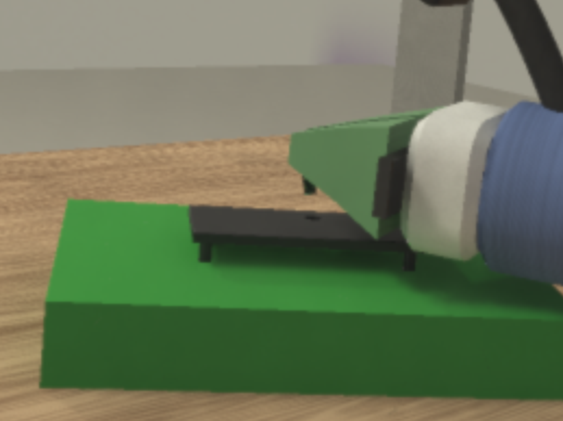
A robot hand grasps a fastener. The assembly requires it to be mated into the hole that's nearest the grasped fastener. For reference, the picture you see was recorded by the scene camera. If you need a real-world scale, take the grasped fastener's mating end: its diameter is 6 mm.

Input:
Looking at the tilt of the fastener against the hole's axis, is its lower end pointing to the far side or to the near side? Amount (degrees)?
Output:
Can't tell exactly from this view: somewhere between 45° to the near side and 9° to the near side. I'd look again from closer, or from another side.
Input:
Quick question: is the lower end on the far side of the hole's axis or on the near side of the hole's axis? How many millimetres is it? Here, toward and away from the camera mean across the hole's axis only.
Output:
Hard to tell from this view: somewhere between 13 mm to the near side and 3 mm to the far side. I'd look again from closer, or from another side.
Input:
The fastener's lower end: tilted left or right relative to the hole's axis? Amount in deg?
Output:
Hard to tell from this view: somewhere between 15° left and 21° right. I'd look again from closer, or from another side.
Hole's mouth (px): (312, 217)
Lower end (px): (310, 194)
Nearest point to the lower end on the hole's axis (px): (315, 192)
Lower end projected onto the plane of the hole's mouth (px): (308, 220)
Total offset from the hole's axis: 5 mm
